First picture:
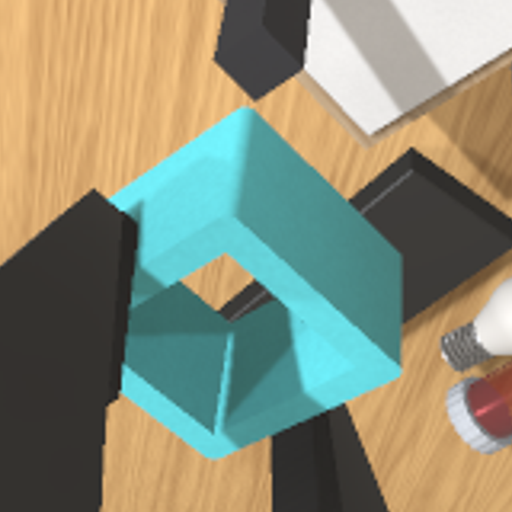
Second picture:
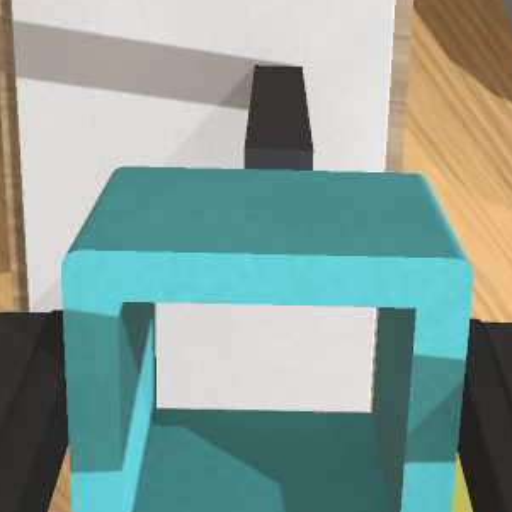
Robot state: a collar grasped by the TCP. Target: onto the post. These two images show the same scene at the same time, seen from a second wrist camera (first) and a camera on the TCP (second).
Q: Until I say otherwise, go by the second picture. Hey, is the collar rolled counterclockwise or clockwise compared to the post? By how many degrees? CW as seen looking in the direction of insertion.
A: 0°
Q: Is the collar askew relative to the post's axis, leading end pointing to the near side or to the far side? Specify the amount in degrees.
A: 0°
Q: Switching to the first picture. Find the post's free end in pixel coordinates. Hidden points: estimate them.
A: (258, 64)
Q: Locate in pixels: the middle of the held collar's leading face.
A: (236, 239)
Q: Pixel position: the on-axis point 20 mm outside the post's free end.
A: (242, 162)
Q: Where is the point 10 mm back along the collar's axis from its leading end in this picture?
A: (226, 306)
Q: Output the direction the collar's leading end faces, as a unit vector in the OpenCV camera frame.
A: [0.16, -0.69, 0.70]
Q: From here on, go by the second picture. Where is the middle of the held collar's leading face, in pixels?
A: (267, 313)
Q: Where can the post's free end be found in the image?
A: (277, 182)
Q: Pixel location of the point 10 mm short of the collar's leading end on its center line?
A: (265, 381)
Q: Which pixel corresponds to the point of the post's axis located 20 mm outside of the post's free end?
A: (278, 252)
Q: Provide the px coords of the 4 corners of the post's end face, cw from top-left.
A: (244, 148), (313, 150), (311, 215), (243, 213)
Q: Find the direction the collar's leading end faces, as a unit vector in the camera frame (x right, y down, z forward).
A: [-0.01, -0.27, 0.96]
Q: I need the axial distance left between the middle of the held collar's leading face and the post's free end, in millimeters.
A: 32.2
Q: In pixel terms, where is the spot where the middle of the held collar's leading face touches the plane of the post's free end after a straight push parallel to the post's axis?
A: (270, 182)
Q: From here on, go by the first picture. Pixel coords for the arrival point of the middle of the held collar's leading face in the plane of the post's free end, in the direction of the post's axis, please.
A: (263, 69)
